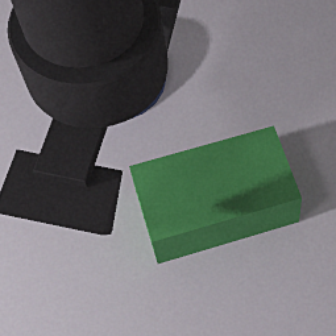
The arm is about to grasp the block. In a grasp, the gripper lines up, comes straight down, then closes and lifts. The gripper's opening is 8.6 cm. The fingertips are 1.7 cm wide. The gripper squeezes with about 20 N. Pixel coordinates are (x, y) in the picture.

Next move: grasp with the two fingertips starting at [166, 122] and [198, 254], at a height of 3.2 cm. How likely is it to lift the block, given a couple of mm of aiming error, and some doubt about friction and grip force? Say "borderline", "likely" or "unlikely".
borderline
